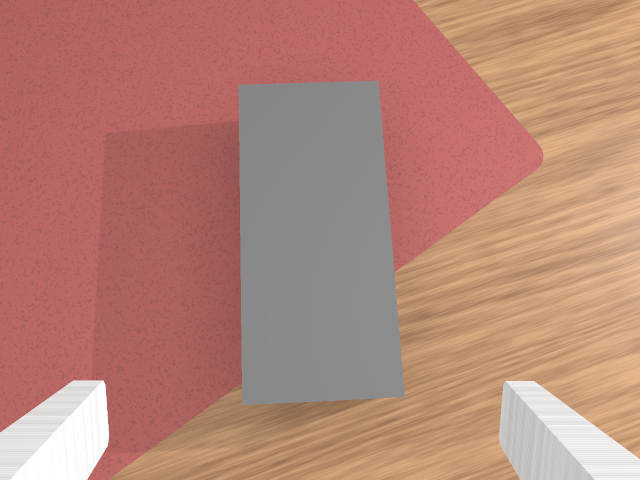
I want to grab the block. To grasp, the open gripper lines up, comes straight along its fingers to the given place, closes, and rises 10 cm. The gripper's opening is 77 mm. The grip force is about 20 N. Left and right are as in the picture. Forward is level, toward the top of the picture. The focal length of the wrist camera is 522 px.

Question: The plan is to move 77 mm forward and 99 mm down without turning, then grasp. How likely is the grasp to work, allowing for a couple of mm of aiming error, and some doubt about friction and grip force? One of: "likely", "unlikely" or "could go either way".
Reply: could go either way

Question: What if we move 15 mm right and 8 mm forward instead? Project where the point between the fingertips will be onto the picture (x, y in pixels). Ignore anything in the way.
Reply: (383, 366)

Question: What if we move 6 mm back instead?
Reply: (305, 445)
